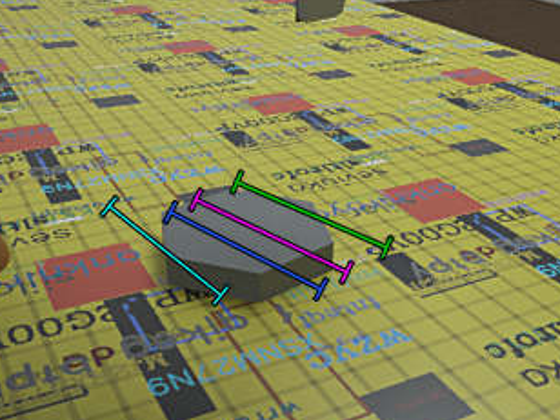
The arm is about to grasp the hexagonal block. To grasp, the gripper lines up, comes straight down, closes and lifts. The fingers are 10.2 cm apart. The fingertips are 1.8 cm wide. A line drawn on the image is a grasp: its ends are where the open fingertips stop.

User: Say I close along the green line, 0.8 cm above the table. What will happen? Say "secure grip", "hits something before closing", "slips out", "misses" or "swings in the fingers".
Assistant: slips out
